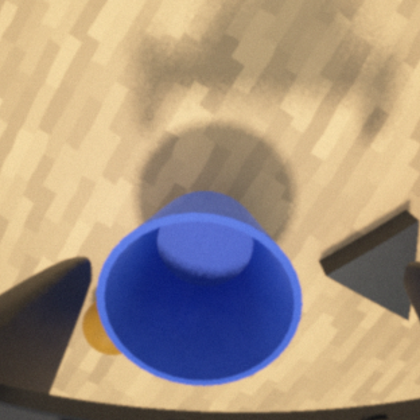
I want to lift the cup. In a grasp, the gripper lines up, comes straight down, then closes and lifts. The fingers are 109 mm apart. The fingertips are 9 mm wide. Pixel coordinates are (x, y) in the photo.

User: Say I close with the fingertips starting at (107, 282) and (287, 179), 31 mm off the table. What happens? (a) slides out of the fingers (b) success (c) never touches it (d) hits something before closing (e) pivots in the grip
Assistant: b
